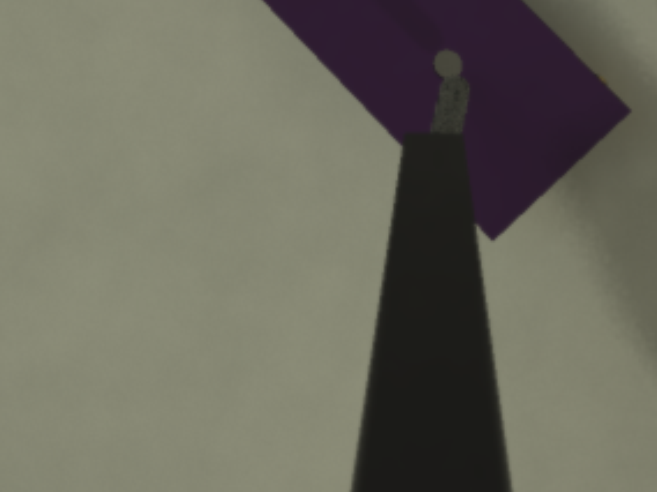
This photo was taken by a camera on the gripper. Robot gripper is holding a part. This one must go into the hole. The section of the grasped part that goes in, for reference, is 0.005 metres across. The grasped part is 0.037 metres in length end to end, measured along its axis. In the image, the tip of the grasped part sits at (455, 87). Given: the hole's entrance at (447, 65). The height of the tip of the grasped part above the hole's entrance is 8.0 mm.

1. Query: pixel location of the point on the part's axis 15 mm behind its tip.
(446, 128)
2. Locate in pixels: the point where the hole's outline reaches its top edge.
(447, 50)
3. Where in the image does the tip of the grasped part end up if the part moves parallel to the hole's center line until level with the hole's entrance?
(464, 79)
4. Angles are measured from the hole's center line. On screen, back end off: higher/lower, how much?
Lower, 14.3°
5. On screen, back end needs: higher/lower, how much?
Higher, 14.3°
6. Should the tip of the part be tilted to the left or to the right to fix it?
The tip should be tilted to the right.
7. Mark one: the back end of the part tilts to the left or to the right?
right
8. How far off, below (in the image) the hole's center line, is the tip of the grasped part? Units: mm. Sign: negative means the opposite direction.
2.4
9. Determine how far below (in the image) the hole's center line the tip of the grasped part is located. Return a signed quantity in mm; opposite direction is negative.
2.4
